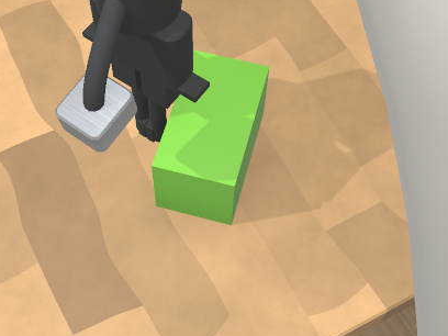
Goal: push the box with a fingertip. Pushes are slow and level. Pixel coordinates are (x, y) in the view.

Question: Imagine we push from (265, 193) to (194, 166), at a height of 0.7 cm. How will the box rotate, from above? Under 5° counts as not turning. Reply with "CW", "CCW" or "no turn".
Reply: CW
